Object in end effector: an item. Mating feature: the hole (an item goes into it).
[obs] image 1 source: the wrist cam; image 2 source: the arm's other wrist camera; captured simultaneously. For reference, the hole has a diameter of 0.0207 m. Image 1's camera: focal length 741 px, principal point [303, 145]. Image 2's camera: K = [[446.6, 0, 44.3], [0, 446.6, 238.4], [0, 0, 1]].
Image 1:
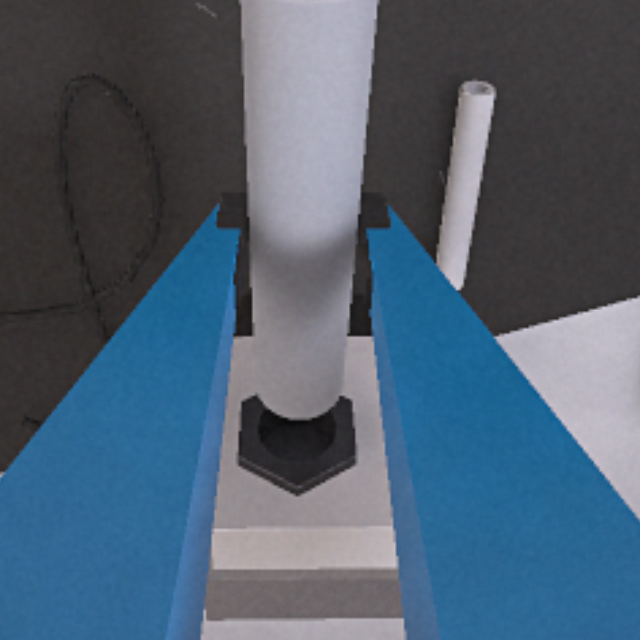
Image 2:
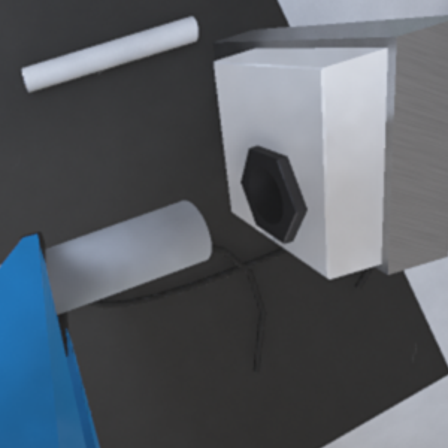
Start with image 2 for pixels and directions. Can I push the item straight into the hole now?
Not yet. Swing the item's tail end 3° toward the top of the picture and 7° to the far side, pivoting on its tip. Shift the item 4.1 mm toward the top of the picture and 8.7 mm to the far side. Then slide it straight in.
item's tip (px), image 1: [299, 379]
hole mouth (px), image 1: [297, 426]
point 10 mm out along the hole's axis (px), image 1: [297, 401]
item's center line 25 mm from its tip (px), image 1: [301, 310]
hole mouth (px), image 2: [265, 195]
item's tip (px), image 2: [193, 230]
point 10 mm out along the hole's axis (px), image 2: [237, 204]
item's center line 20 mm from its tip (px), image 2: [136, 251]
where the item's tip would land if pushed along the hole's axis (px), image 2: [281, 203]
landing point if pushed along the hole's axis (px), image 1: [298, 459]

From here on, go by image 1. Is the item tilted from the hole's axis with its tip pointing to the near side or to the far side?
far side
